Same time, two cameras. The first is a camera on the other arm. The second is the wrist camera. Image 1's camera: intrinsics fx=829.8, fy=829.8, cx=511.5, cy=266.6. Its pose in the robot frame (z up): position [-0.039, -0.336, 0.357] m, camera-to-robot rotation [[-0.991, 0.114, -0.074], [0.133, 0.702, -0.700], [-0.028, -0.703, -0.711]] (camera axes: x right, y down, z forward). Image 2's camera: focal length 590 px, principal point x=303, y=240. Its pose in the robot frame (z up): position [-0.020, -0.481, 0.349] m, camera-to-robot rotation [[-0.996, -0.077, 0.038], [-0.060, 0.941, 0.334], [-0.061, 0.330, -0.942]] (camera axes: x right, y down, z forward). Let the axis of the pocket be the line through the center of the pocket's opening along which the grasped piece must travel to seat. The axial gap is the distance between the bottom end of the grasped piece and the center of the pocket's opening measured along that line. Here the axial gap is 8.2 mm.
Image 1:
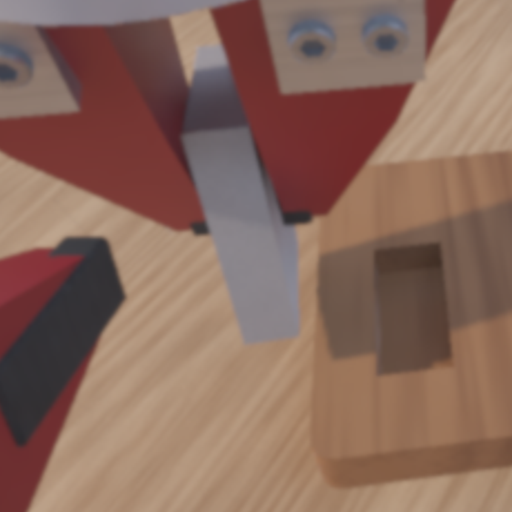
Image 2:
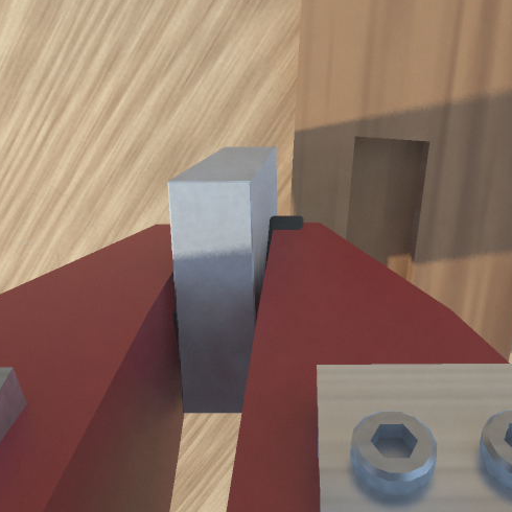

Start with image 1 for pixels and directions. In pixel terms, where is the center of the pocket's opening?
x=410, y=304

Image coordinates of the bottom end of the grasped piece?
x=273, y=288

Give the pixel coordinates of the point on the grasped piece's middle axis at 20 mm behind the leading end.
x=250, y=199

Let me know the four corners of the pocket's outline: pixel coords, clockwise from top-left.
x=373, y=249, x=440, y=241, x=453, y=366, x=376, y=376

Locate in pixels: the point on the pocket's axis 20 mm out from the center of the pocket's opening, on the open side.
x=398, y=228

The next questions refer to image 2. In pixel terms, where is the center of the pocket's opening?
x=383, y=223

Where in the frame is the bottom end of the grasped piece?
x=252, y=224

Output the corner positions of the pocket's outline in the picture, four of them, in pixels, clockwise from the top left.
x=355, y=136, x=429, y=141, x=408, y=302, x=340, y=297

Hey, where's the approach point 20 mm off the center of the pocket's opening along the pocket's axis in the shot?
x=391, y=260

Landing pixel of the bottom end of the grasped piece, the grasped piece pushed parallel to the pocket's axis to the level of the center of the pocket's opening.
x=258, y=211

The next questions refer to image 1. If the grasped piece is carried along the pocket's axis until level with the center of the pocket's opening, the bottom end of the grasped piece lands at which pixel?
x=283, y=317

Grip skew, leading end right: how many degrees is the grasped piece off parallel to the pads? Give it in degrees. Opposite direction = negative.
1

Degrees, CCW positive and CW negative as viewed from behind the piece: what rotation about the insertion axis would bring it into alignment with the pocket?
-4°

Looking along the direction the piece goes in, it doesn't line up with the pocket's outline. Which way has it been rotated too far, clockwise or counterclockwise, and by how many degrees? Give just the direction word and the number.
counterclockwise 4

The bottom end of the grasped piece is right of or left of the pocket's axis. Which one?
left

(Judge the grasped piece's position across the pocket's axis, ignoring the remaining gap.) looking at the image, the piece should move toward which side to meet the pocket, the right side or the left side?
the right side

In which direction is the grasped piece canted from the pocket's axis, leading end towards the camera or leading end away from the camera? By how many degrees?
5 degrees towards

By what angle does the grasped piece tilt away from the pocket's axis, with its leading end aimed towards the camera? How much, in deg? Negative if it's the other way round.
5
